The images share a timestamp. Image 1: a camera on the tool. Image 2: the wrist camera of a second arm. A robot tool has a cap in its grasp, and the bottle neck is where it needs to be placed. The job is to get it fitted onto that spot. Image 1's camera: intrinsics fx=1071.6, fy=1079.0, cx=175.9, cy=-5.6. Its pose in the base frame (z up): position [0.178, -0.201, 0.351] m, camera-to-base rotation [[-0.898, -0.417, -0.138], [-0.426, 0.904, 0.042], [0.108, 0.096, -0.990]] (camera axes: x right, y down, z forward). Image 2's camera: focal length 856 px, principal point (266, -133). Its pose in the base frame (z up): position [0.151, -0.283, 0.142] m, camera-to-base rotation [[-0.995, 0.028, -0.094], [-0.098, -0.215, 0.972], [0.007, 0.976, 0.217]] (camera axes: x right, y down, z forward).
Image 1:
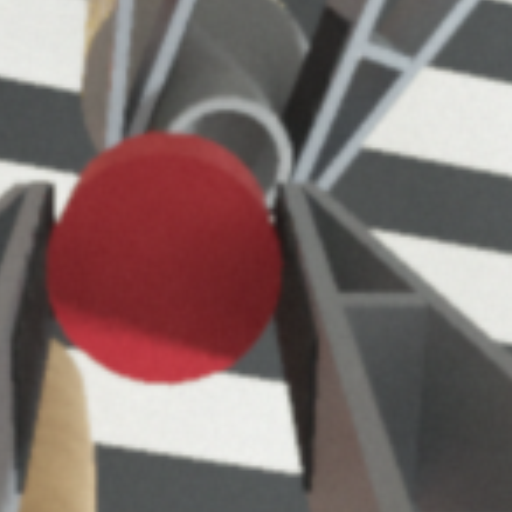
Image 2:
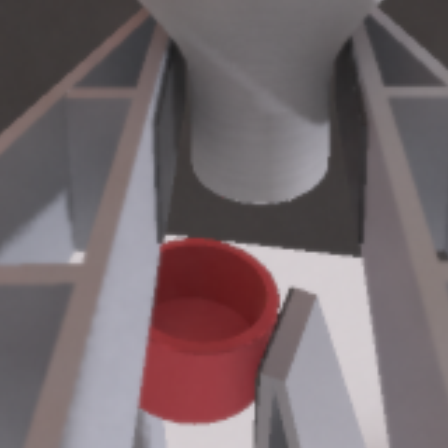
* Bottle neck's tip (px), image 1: (224, 163)
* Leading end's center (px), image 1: (166, 236)
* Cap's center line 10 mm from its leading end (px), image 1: (164, 264)
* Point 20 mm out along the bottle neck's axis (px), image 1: (244, 217)
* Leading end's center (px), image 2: (199, 289)
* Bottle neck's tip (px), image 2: (260, 160)
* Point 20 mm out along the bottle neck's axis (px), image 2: (260, 277)
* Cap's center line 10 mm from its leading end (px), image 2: (193, 345)
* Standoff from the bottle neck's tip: 25 mm
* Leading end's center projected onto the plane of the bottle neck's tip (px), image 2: (196, 145)
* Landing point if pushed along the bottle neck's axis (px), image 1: (155, 164)

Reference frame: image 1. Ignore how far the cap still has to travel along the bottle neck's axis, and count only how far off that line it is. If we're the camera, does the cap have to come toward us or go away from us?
away from us

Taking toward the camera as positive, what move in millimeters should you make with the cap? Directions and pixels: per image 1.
-2 mm

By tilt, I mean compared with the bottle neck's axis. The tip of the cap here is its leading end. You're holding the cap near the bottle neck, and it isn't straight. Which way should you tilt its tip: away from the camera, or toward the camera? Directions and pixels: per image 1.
toward

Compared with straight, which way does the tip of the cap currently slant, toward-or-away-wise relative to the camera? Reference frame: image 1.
Away from the camera

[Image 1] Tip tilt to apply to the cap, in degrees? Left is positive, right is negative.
+3°
